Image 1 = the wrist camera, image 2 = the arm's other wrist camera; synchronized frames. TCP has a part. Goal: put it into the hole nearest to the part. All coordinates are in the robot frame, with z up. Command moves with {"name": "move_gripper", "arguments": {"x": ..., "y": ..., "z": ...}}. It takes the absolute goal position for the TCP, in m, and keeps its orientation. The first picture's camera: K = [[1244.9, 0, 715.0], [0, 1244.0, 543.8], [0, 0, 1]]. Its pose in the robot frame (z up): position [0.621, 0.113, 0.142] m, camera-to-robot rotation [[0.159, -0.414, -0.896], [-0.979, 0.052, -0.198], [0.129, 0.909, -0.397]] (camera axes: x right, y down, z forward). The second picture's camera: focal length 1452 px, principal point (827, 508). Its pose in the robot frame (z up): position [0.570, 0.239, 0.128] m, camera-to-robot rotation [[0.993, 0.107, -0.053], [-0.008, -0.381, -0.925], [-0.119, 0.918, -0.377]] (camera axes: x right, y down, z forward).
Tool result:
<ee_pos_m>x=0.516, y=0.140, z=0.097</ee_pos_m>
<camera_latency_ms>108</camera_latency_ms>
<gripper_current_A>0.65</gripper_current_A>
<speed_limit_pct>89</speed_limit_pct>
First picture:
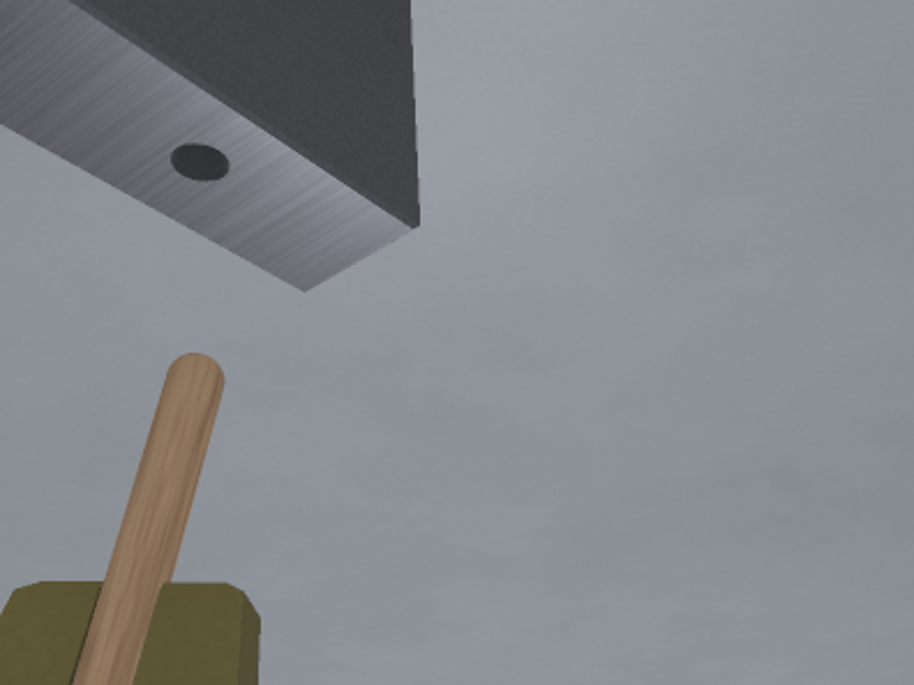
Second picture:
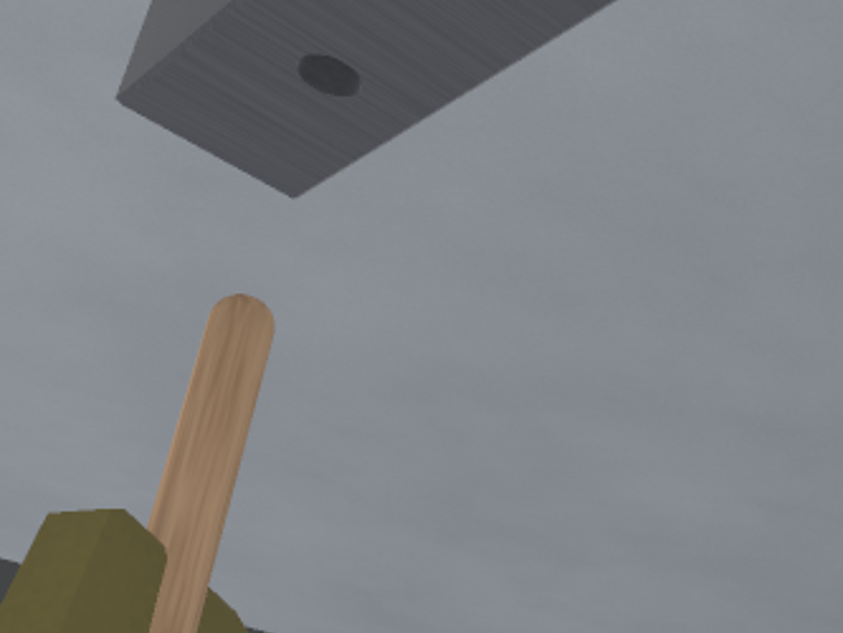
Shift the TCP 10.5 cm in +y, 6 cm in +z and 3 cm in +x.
{"name": "move_gripper", "arguments": {"x": 0.546, "y": 0.245, "z": 0.157}}
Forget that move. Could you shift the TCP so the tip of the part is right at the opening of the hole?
{"name": "move_gripper", "arguments": {"x": 0.517, "y": 0.141, "z": 0.074}}
